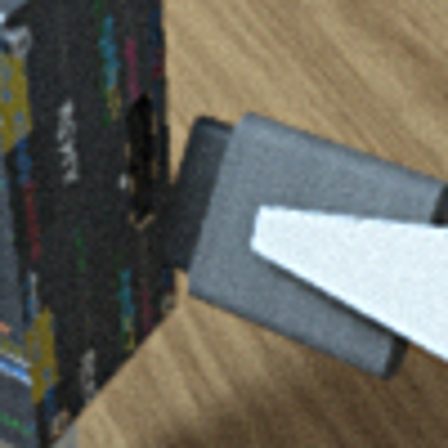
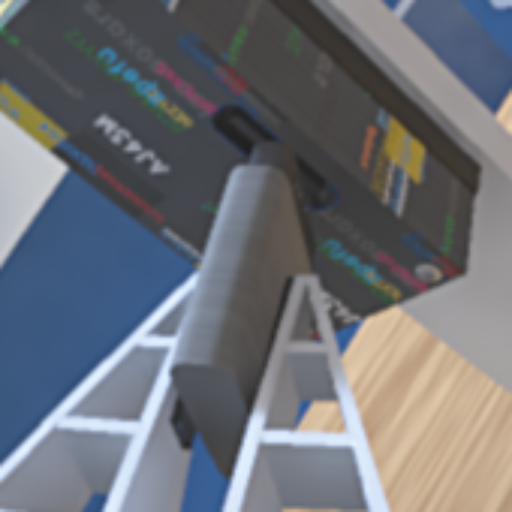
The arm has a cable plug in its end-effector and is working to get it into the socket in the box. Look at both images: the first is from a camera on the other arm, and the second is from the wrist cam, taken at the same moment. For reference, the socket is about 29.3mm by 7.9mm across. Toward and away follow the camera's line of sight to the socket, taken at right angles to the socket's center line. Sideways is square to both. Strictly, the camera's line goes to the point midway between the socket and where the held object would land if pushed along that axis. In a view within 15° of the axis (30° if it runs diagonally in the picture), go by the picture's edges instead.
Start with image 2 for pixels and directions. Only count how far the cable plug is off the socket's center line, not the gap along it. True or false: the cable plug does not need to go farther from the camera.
True
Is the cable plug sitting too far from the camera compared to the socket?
Yes
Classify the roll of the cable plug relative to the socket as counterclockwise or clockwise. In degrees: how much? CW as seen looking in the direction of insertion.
Clockwise, 36°
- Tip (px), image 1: (180, 187)
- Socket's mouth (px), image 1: (142, 161)
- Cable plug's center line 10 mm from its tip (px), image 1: (227, 206)
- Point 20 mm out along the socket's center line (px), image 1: (235, 197)
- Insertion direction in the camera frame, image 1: [-0.80, -0.27, 0.53]
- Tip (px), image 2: (286, 199)
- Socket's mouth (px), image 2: (276, 159)
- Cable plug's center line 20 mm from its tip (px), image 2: (262, 287)
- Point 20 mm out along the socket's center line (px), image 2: (251, 241)
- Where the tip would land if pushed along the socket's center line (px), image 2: (294, 170)
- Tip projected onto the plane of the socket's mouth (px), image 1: (146, 174)
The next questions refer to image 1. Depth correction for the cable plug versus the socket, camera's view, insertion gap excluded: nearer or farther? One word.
nearer
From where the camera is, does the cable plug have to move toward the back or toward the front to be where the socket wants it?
front
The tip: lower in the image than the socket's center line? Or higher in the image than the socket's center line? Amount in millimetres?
Lower, 2.0 mm
